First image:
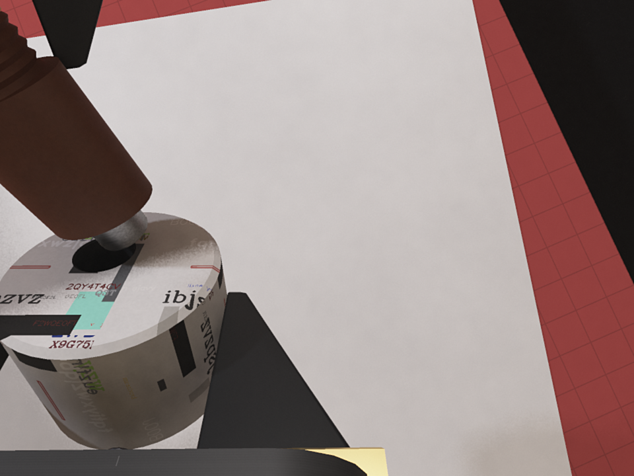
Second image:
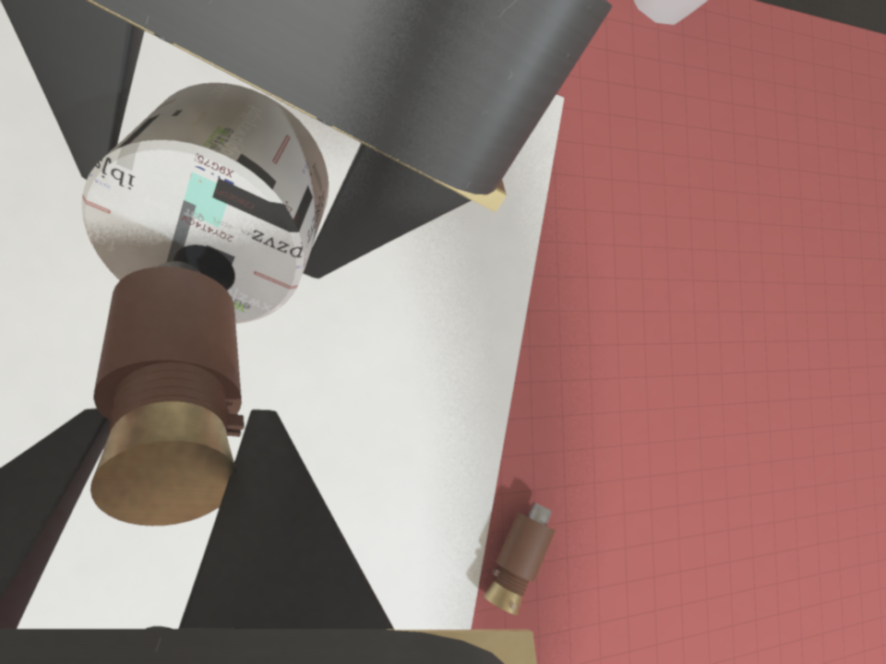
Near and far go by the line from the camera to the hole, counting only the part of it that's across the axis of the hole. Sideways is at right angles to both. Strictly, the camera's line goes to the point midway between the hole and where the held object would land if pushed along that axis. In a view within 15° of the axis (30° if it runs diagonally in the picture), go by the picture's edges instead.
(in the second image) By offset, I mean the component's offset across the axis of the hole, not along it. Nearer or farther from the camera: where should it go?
nearer
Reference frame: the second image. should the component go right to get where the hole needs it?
yes
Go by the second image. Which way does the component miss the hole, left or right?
left
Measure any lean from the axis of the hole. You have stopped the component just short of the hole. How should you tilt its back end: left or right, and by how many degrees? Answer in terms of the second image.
Left, 15°
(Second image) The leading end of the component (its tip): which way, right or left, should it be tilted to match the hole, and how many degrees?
Right, 15°
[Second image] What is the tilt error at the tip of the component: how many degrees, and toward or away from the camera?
13° away from the camera
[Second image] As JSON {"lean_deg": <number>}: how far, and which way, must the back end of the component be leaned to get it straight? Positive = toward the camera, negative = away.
{"lean_deg": -13}
